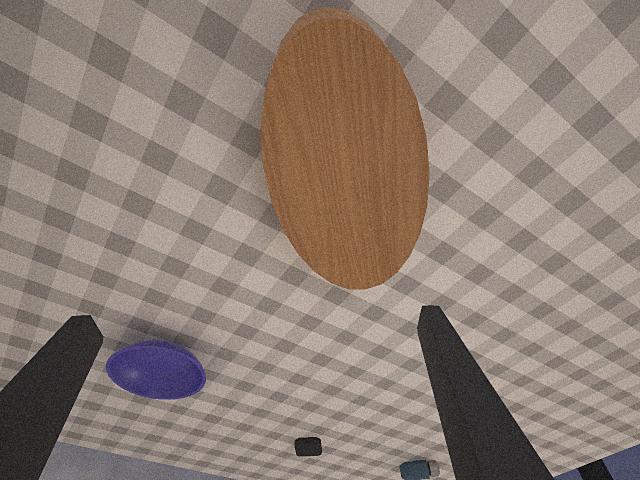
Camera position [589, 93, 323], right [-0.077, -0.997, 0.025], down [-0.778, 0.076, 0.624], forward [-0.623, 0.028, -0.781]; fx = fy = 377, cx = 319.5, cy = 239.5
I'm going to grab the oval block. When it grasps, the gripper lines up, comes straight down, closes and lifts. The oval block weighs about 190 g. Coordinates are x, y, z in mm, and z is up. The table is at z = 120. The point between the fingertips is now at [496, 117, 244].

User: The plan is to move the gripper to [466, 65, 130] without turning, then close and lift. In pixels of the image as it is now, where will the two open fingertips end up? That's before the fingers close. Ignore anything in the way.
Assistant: [288, 199] and [459, 194]

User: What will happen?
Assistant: A finger hits the oval block on the way in.

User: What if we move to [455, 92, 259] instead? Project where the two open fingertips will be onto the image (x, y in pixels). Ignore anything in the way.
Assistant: [200, 429] and [490, 420]

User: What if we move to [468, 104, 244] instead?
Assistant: [167, 371] and [450, 362]
